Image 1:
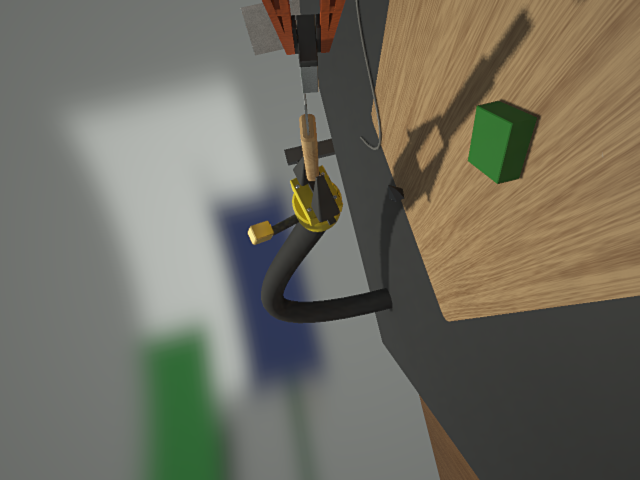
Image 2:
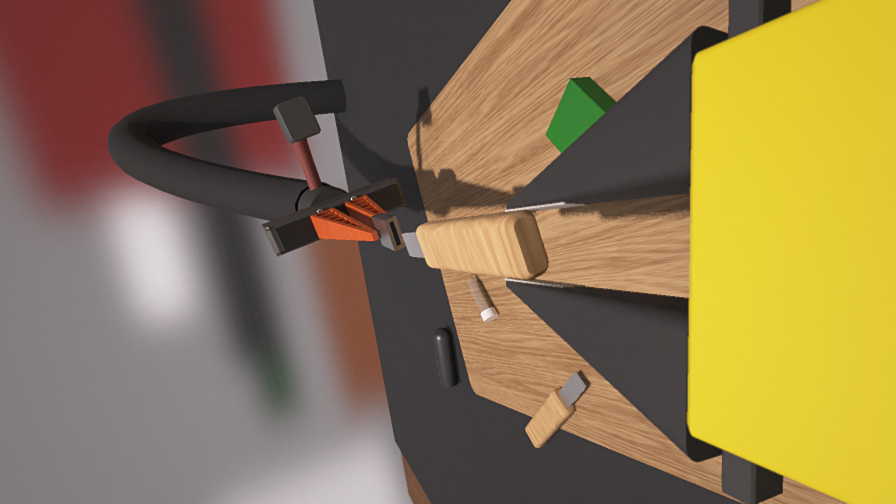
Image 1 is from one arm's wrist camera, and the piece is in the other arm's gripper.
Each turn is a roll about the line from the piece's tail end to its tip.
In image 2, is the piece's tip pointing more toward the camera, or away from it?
away
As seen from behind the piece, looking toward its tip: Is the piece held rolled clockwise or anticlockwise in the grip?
anticlockwise
